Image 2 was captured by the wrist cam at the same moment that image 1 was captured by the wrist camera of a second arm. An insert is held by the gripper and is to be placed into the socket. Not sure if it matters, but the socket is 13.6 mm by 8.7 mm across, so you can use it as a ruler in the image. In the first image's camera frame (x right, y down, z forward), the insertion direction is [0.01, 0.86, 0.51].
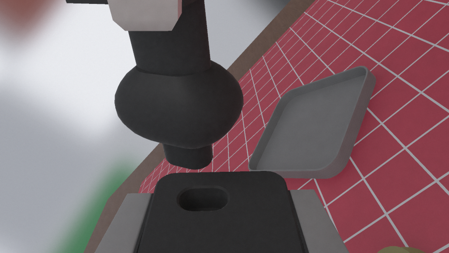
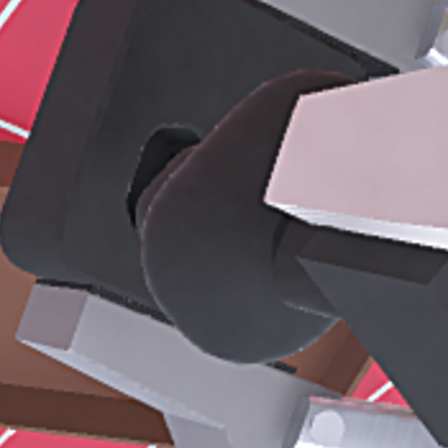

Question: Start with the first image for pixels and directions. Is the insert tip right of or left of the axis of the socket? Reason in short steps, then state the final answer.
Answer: Tip at (189, 157), socket at (203, 197)
Gap along the axis ≈ 10.6 mm
Pushed straight in, it lands at (192, 187)
Its miss has a component of 10.3 px left
Scale that way ≈ 3.61 px/mm
Offset = 10.3 / 3.61 = 2.9 mm
Answer: left
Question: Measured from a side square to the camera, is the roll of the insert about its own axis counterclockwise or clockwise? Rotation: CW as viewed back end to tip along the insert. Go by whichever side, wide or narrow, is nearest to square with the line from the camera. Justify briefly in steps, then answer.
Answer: Across its tip, its midline runs from (169, 153) to (210, 162)
Square to the camera, that would run from (166, 162) to (212, 153)
So it's rolled about 35° clockwise
Answer: clockwise
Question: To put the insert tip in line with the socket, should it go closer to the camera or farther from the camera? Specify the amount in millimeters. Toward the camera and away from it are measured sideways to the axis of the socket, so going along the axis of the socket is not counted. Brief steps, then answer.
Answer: The first image: tip at (189, 157), socket at (203, 197)
The second image: tip at (181, 199), socket at (169, 182)
Let g be the gap along the axis, d the offset away from the first image's camera, and s the offset to the right in the first image
s ≈ -2.8 mm
In the first image it looks 10.7 mm out along the axis: 0.72 g + 0.69 d + 0.02 s = 10.7
In the second image it looks 1.3 mm out along the axis: 0.52 g - 0.83 d + 0.19 s = 1.3
Solving: g = 10.7 mm, d = 4.5 mm
Answer: 4.5 mm closer
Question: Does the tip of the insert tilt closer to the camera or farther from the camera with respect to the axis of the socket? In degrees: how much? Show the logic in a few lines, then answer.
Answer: Tip at (189, 157)
30 mm back along its center line: (169, 49)
If it were straight, that would be at (178, 46)
The difference has a component of 1.7 px closer to the camera
At about 1.35 px/mm, that's 1.7 / 1.35 = 1.3 mm
Its back end leans asin(1.3 / 30) = 2° that way, so its tip points farther from the camera
Answer: 2 deg farther
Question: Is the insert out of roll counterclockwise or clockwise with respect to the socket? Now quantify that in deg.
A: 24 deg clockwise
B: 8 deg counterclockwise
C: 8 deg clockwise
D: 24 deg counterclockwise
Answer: A
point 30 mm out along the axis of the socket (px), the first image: (196, 98)
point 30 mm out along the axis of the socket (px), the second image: (333, 187)
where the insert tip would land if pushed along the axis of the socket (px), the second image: (131, 196)
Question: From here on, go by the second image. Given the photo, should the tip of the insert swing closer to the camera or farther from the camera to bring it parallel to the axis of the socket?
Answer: farther
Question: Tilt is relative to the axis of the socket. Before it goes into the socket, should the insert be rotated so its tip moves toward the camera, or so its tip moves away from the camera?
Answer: It should be rotated so its tip moves away from the camera.
